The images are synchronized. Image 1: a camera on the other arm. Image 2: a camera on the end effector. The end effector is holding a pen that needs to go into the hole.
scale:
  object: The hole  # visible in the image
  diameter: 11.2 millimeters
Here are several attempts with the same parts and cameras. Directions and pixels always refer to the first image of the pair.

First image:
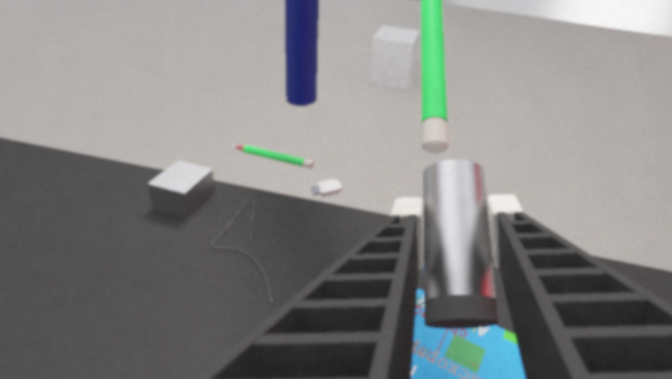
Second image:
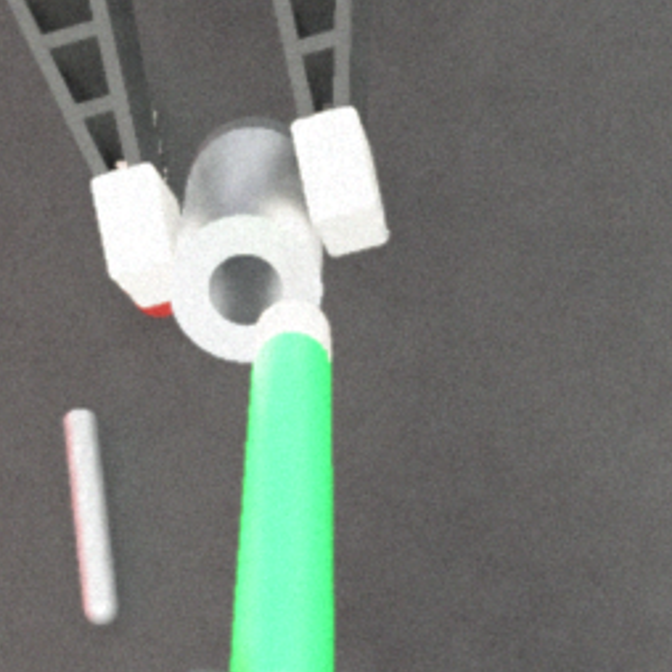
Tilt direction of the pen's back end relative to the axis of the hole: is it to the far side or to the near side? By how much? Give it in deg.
0 degrees
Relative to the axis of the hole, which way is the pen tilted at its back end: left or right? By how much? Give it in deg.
0 degrees
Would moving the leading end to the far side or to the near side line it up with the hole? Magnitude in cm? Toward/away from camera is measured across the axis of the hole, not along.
Near side, 0.37 cm
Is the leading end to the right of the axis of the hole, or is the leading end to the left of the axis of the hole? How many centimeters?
Left, 0.64 cm

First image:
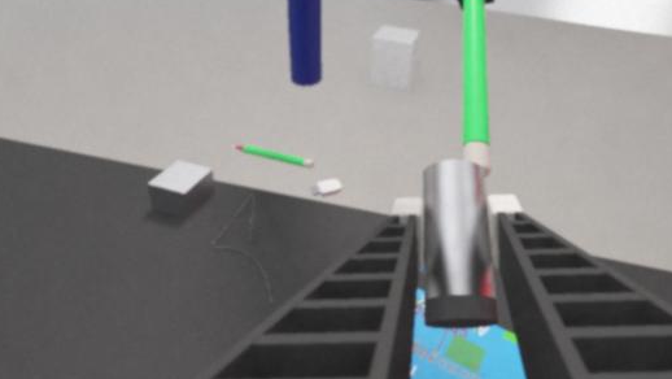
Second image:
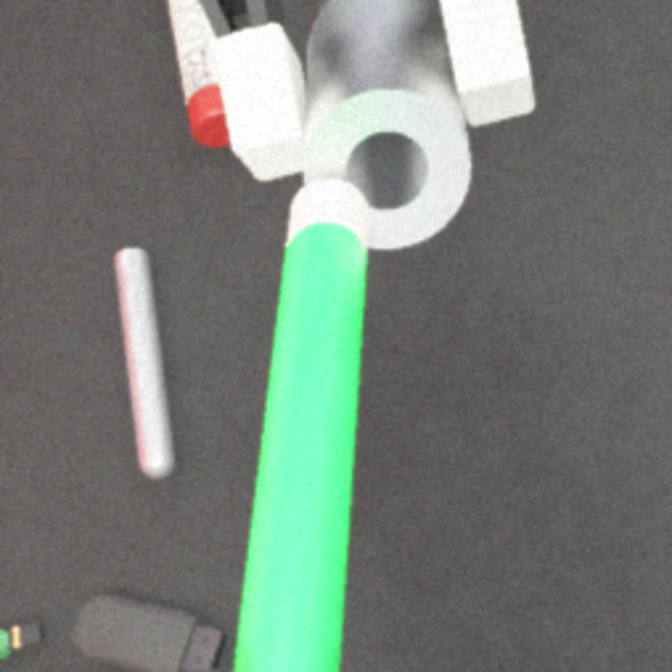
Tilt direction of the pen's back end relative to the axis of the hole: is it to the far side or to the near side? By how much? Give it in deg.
Far side, 4 degrees
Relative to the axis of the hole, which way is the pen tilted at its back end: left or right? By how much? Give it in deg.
Right, 4 degrees
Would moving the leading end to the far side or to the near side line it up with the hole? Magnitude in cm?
Near side, 0.37 cm
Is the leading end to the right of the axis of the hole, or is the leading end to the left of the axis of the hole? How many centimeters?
Right, 0.84 cm

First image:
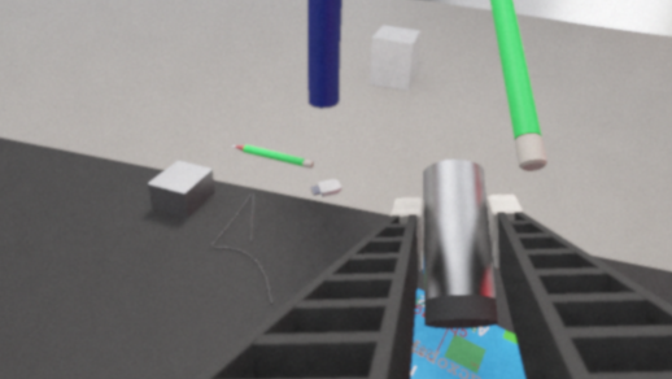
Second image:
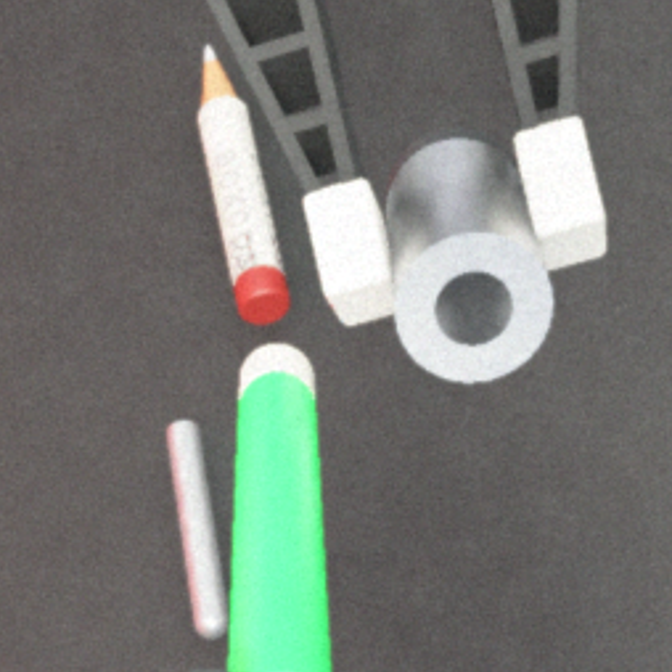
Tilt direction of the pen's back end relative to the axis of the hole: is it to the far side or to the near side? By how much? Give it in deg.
Near side, 4 degrees
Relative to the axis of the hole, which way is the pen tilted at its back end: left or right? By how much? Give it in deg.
Left, 2 degrees
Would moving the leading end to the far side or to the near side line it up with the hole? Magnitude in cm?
Near side, 0.47 cm
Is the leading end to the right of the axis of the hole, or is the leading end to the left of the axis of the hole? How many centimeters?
Right, 2.91 cm

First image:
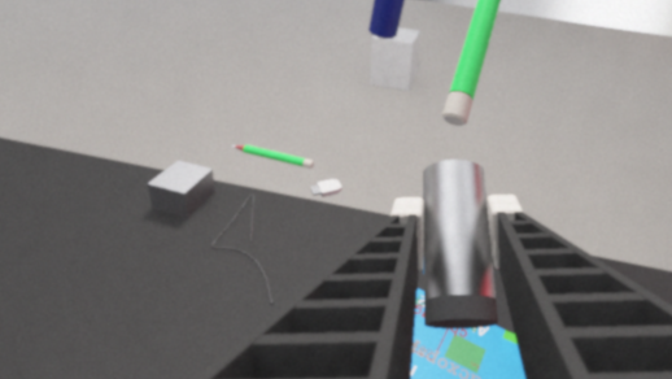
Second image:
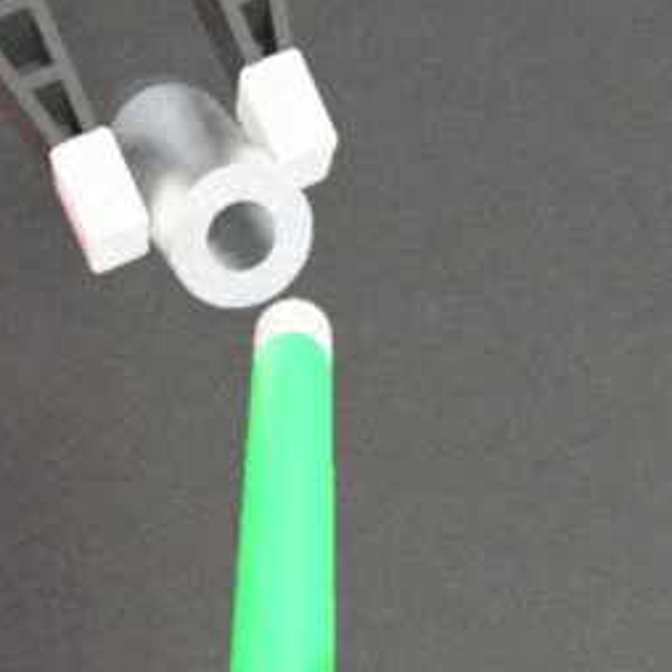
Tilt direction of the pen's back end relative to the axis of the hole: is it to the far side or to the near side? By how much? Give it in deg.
Near side, 6 degrees
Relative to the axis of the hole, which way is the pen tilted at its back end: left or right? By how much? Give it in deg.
Right, 18 degrees
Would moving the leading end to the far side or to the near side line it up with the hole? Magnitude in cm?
Near side, 0.54 cm
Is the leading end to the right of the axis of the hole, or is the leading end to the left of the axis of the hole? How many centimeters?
Right, 0.13 cm

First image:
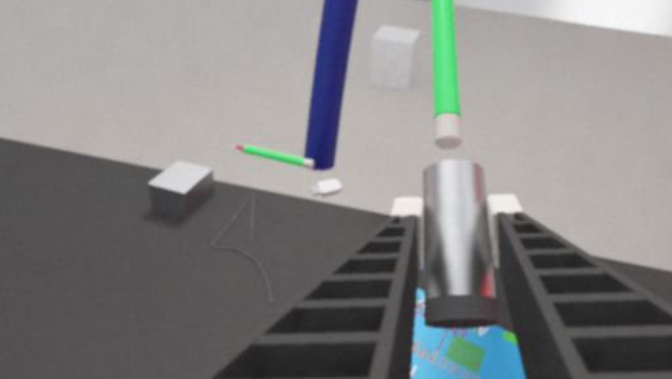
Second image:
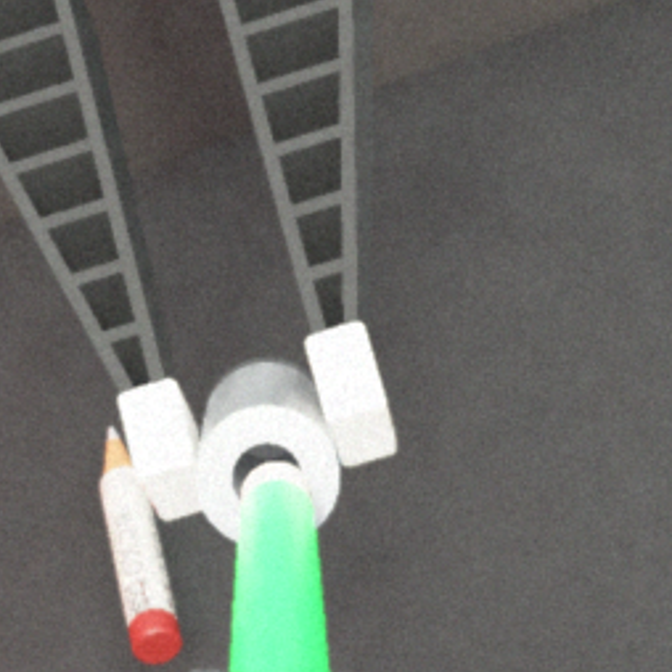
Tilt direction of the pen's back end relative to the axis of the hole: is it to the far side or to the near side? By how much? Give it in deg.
0 degrees
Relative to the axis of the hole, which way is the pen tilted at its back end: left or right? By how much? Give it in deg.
0 degrees
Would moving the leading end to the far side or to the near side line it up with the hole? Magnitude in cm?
Near side, 0.05 cm
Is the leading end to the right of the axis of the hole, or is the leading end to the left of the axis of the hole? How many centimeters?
Left, 0.13 cm
